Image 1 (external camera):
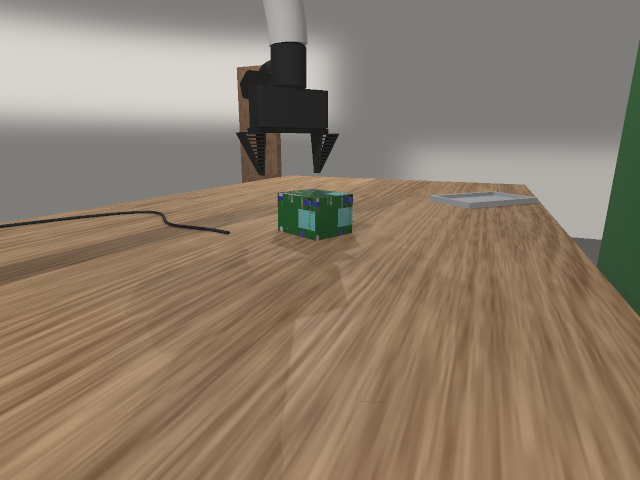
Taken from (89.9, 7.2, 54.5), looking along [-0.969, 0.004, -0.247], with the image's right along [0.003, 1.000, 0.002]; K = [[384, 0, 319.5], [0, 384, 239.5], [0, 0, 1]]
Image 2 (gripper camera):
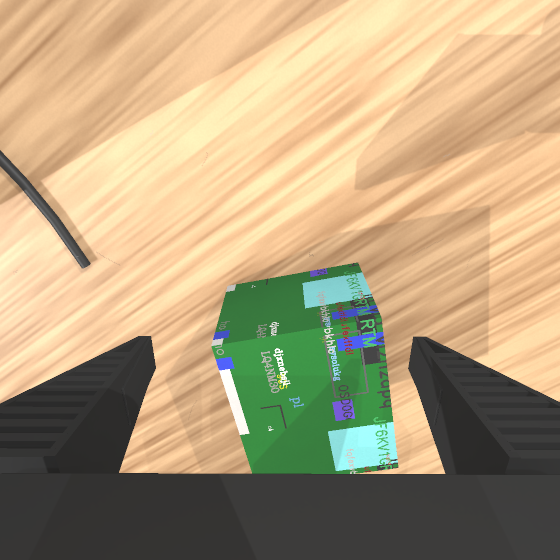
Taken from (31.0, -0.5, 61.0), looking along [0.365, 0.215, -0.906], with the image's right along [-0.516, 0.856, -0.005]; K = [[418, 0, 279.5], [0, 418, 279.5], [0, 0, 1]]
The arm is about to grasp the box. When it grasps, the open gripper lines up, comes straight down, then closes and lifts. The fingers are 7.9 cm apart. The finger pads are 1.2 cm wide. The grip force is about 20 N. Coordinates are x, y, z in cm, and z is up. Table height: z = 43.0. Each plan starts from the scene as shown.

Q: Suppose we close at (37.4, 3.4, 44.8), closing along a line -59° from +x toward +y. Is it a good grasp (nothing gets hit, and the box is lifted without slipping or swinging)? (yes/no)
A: no

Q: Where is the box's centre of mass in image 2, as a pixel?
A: (308, 372)

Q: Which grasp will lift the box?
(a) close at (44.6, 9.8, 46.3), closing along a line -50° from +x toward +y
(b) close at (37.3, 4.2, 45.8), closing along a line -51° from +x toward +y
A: (b)

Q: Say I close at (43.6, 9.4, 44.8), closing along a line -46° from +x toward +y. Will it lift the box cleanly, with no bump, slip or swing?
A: Yes

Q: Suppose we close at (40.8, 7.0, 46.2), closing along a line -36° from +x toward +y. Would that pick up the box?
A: Yes

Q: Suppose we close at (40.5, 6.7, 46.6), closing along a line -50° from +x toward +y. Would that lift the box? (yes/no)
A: yes

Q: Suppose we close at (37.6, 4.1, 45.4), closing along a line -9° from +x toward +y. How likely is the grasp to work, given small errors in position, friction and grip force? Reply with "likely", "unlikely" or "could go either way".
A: unlikely

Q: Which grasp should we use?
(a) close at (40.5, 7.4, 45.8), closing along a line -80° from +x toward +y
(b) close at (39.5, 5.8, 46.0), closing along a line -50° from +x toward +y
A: (b)
